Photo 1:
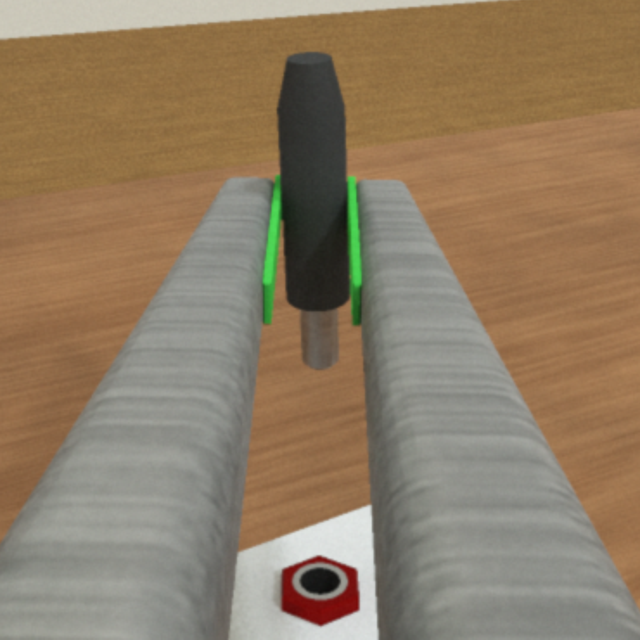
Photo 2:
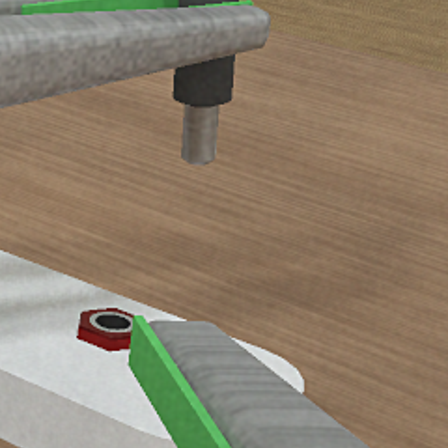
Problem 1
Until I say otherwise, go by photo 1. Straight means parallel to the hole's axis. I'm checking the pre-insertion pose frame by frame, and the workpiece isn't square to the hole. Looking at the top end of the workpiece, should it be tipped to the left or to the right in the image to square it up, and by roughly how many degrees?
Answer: To the right, about 3°
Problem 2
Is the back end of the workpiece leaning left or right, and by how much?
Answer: Left, 3°
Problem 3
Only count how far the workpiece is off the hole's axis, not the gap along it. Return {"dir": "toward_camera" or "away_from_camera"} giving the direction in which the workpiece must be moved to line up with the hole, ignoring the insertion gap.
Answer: {"dir": "toward_camera"}
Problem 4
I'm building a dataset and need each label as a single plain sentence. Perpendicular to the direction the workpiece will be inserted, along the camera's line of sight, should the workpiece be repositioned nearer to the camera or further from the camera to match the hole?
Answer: It should be repositioned nearer to the camera.
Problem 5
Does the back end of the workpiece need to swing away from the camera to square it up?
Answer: Yes
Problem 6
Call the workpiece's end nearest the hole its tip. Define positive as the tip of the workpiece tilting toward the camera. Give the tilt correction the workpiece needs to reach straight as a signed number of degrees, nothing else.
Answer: 4
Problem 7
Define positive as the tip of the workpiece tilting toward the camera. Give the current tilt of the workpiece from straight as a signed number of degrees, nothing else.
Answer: -4
